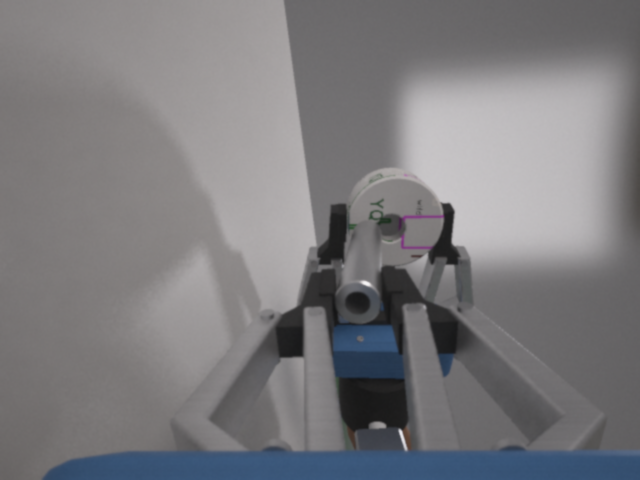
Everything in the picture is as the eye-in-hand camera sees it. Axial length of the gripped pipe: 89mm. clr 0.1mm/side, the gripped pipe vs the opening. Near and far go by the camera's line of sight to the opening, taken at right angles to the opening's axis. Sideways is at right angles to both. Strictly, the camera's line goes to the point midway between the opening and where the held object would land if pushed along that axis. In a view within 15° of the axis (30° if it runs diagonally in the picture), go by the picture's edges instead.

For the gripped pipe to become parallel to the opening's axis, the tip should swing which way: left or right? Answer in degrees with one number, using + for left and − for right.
5

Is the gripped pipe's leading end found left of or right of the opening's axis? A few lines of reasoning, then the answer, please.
Tip at [367, 234], opening at [391, 228]
Gap along the axis ≈ 2.2 mm
Pushed straight in, it lands at [366, 233]
Its miss has a component of 24.3 px left
Scale that way ≈ 1.77 px/mm
Offset = 24.3 / 1.77 = 13.7 mm
Answer: left

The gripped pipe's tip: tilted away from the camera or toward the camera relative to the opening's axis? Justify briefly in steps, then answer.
Tip at [367, 234]
50 mm back along its center line: [362, 264]
If it were straight, that would be at [375, 270]
The difference has a component of 9.4 px toward the camera
At about 2.05 px/mm, that's 9.4 / 2.05 = 4.6 mm
Its rear end leans asin(4.6 / 50) = 5° that way, so its tip points away from the camera
Answer: away

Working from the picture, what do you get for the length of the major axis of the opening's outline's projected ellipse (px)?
30 px

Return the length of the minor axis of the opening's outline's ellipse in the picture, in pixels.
27 px

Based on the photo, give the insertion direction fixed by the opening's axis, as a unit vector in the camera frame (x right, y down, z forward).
[0.06, -0.36, 0.93]

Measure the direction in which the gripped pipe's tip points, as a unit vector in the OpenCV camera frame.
[0.18, -0.30, 0.94]
